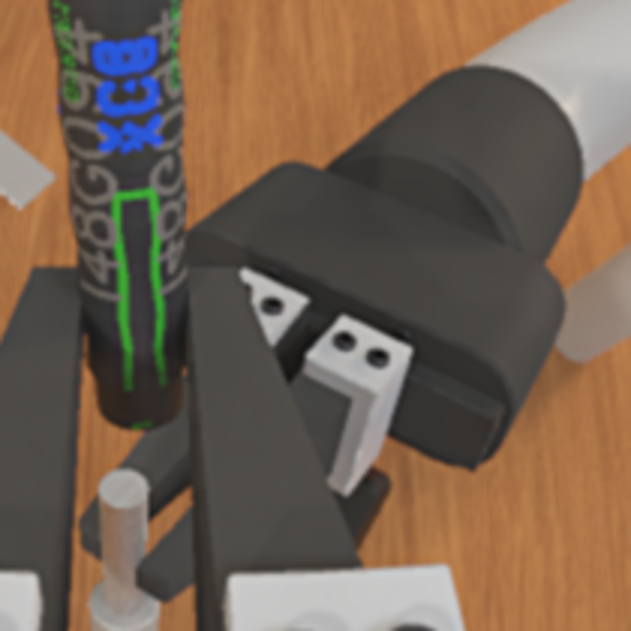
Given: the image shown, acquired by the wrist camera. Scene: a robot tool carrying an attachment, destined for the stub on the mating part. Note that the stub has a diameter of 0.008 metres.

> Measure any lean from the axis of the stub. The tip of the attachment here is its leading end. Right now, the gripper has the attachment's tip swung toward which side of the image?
Right
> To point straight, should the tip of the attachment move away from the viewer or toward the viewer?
away
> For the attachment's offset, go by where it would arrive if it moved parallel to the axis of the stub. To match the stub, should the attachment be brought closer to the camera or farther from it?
Farther
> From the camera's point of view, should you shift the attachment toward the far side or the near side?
The far side
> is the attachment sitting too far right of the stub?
yes
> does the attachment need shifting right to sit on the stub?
no
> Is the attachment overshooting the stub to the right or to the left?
right
